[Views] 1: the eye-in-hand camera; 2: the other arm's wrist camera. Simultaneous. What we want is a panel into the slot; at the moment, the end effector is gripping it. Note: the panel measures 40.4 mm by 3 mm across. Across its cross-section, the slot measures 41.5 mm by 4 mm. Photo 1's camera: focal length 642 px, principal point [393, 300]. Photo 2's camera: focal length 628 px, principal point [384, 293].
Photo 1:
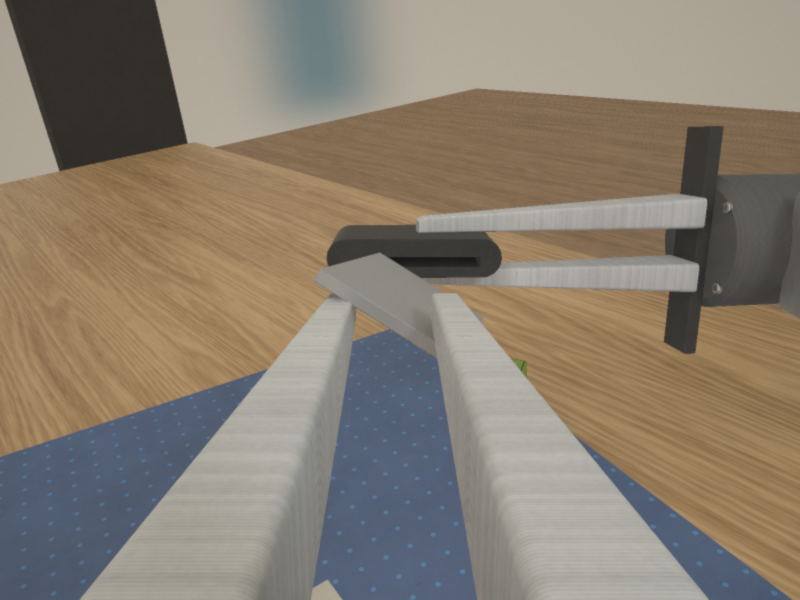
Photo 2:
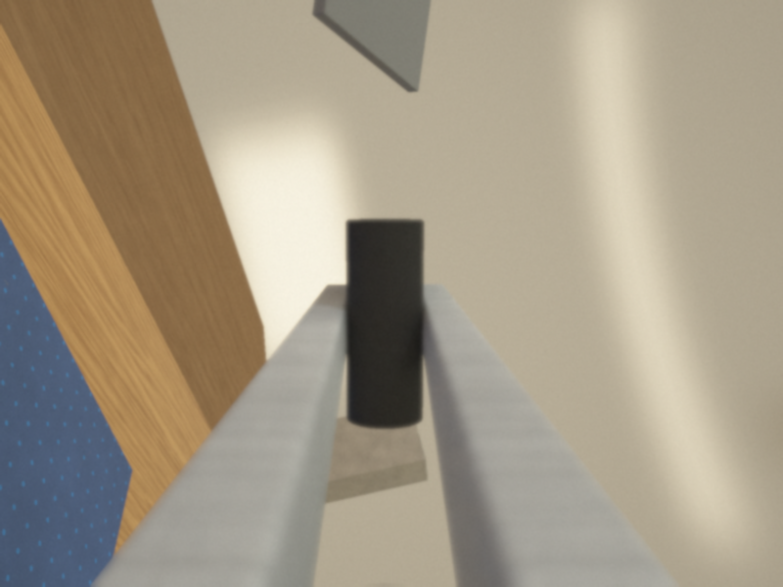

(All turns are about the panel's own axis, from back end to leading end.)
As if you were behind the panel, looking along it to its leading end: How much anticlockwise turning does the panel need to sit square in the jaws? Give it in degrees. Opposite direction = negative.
31

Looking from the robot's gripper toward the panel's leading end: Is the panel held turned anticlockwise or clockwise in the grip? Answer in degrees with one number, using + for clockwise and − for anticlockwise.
31

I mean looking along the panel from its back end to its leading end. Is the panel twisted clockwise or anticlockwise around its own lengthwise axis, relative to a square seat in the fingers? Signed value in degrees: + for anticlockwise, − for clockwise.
-31

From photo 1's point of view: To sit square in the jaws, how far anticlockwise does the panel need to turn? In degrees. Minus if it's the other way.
31
